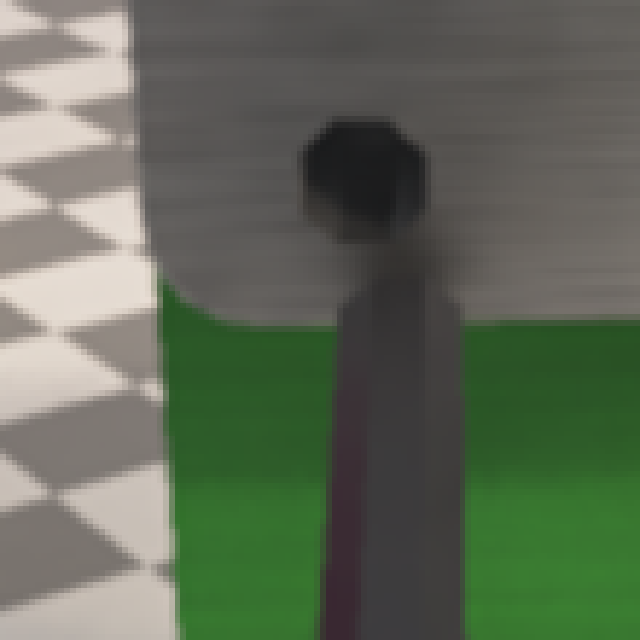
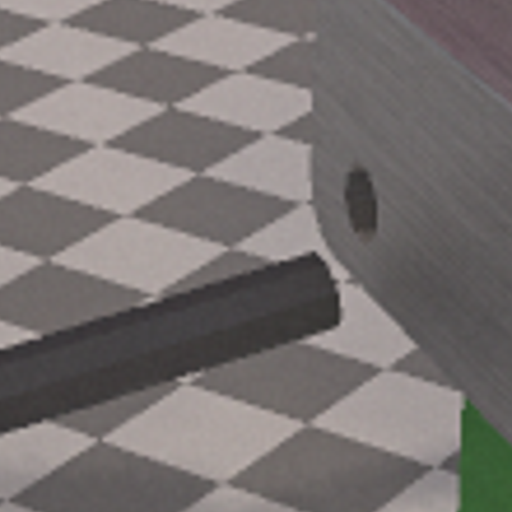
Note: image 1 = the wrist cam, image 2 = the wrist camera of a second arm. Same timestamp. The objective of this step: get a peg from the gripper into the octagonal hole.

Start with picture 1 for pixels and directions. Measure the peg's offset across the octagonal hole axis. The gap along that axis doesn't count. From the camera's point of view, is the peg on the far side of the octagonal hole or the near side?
The far side
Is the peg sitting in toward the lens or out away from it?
out
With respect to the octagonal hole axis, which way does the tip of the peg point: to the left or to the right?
left
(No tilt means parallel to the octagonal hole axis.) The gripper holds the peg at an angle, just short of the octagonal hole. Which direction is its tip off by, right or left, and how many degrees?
Left, 2 degrees
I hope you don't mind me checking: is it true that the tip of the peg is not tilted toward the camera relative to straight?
No
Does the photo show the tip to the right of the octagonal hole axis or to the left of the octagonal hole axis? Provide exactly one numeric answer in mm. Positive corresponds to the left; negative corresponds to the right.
-3.2
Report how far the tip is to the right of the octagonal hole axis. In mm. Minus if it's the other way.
3.2
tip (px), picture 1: (401, 330)
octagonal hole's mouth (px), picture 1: (362, 182)
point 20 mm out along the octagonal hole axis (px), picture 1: (346, 303)
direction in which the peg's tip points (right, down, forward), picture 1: [0.01, -0.45, 0.89]
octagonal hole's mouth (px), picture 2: (361, 202)
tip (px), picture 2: (325, 289)
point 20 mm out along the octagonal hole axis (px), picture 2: (170, 230)
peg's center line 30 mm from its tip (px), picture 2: (41, 379)
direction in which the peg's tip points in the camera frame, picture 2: [0.93, -0.28, 0.24]
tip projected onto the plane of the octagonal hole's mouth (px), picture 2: (367, 283)
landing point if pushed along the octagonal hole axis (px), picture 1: (403, 302)
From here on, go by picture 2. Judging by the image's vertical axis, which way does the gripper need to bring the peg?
Up
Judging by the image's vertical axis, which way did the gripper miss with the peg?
Down
